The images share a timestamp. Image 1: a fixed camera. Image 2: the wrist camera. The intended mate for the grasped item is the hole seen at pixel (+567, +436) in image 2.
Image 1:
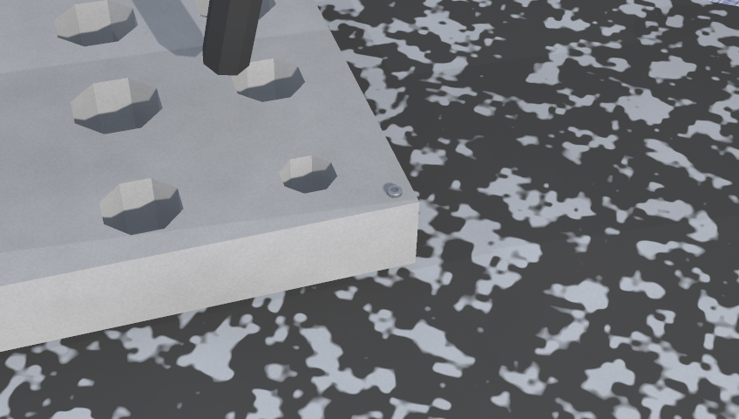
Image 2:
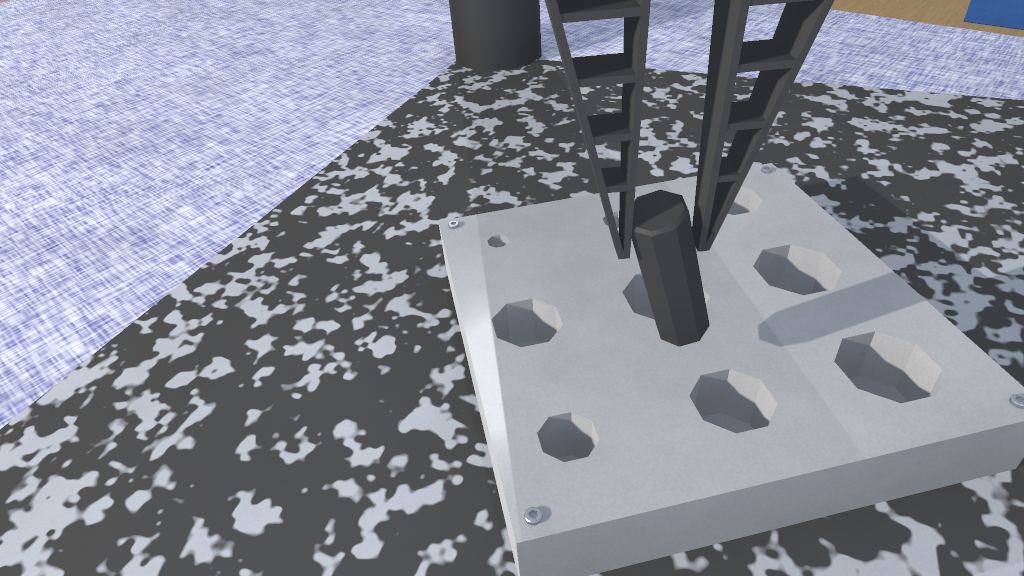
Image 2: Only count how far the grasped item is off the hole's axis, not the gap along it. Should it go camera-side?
Yes.
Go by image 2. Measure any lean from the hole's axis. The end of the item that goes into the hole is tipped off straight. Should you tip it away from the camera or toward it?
toward
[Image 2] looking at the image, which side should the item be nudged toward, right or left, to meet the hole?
left
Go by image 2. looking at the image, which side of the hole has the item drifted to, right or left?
right
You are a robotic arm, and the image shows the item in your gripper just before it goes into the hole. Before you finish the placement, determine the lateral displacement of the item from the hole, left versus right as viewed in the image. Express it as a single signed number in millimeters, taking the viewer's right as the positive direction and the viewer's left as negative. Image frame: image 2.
+28.8 mm
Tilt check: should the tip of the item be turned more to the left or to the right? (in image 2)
left
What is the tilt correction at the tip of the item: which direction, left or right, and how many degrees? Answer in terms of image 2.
Left, 13°
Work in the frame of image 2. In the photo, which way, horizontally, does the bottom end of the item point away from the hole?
Right
